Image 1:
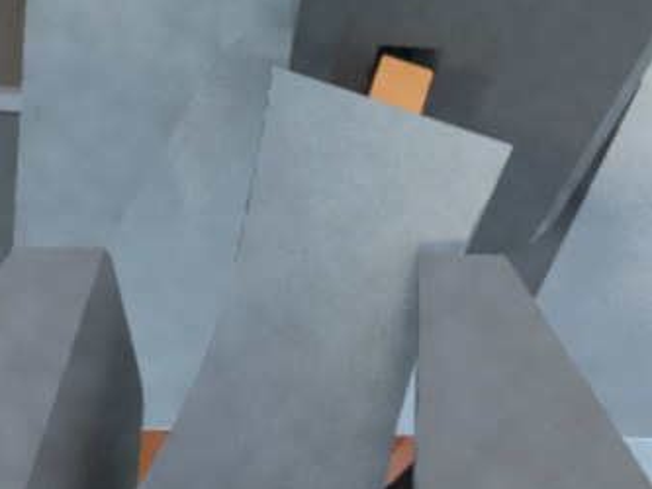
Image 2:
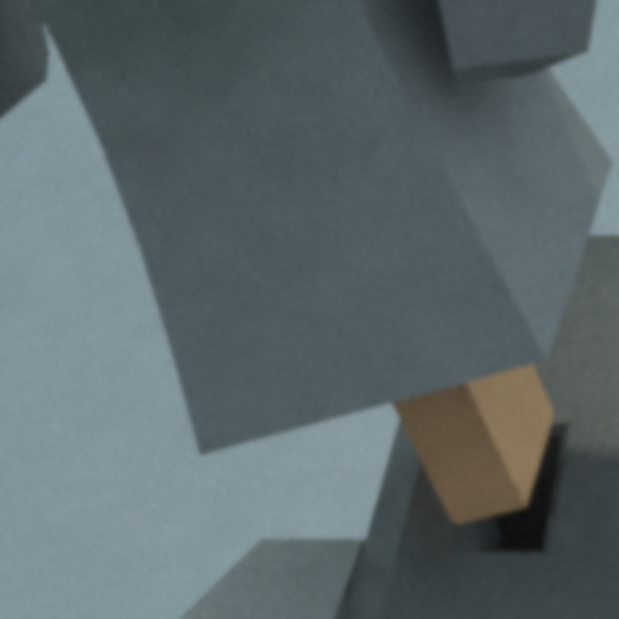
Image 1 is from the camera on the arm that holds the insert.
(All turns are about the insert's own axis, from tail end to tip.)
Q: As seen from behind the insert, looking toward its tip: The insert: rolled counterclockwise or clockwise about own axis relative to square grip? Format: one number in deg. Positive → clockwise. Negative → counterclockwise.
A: 12
